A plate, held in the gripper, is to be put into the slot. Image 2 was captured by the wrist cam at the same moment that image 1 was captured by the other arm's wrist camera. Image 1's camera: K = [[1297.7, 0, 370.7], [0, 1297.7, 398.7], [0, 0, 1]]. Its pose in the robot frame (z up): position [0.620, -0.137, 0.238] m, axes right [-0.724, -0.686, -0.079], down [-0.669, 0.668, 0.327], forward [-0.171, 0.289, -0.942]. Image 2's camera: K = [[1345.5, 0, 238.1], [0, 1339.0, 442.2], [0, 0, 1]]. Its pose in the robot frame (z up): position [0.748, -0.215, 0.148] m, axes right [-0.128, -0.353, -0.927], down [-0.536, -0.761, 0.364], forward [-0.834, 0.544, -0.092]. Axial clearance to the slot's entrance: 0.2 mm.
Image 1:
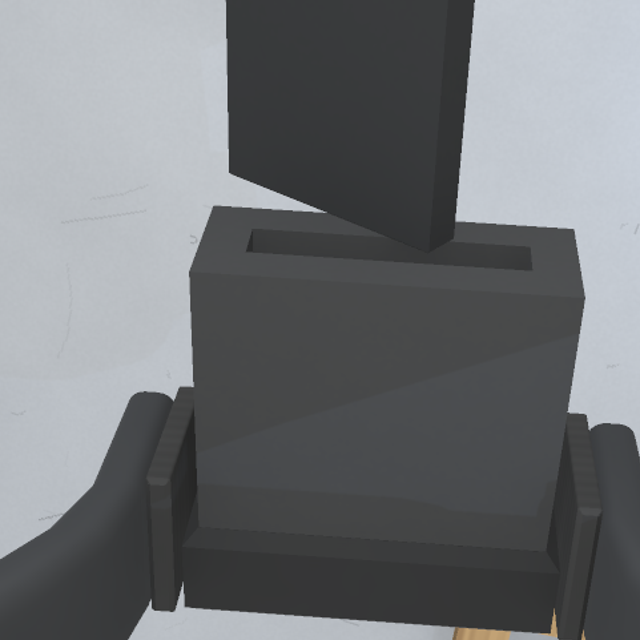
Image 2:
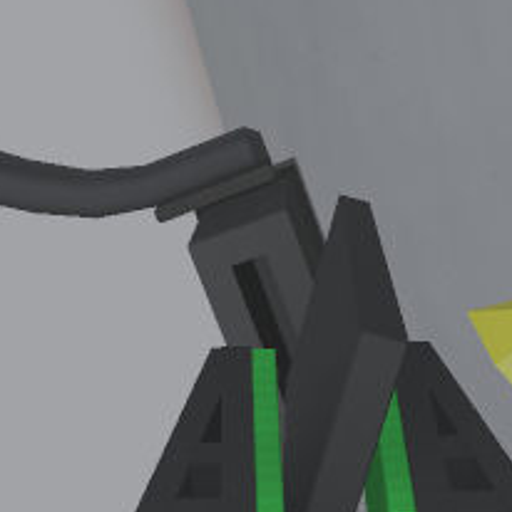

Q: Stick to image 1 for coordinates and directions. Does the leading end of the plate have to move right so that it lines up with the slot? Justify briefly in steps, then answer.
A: Tip at (336, 206), slot at (390, 249)
Gap along the axis ≈ 0.2 mm
Pushed straight in, it lands at (336, 207)
Its miss has a component of 55.0 px left
Scale that way ≈ 10.68 px/mm
Offset = 55.0 / 10.68 = 5.1 mm
Answer: Yes

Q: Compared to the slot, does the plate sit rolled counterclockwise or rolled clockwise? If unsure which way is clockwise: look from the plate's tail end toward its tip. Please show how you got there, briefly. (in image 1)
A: Across its tip, its midline runs from (242, 168) to (441, 247)
Matched to the slot, that would run from (208, 197) to (466, 214)
So it's rolled about 36° clockwise
Answer: Clockwise

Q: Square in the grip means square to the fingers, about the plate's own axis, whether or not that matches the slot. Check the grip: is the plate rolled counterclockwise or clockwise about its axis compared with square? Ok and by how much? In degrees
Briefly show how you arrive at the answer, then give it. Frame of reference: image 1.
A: Across its tip, its midline runs from (242, 168) to (441, 247)
Square in the fingers, that would run from (221, 180) to (458, 233)
So it's rolled about 16° clockwise
Answer: Clockwise, 16°

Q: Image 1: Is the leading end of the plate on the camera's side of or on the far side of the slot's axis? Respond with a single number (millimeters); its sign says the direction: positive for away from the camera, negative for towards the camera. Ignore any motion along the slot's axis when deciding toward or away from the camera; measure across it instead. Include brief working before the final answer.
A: Image 1: tip at (336, 206), slot at (390, 249)
Image 2: tip at (327, 292), slot at (283, 351)
Let g be the gap along the axis, d the offset away from image 1's camera, and s the offset to the right in image 1
s ≈ -5.1 mm
In image 1 it looks 3.8 mm out along the axis: 0.89 g + 0.46 d + 0.01 s = 3.8
In image 2 it looks 5.1 mm across the axis (right is positive): 0.9 d + 0.44 s = 5.1
Solving: g = 0.1 mm, d = 8.2 mm
Answer: 8.2
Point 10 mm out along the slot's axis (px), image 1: (396, 146)
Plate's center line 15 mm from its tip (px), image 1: (341, 53)
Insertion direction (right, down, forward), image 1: [-0.04, 0.83, 0.56]
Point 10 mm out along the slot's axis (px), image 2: (282, 372)
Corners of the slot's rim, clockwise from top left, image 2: (231, 266), (265, 253), (334, 433), (300, 444)
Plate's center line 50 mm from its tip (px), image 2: (335, 410)
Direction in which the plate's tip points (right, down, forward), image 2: [0.05, -0.33, 0.94]
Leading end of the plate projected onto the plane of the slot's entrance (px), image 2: (327, 291)
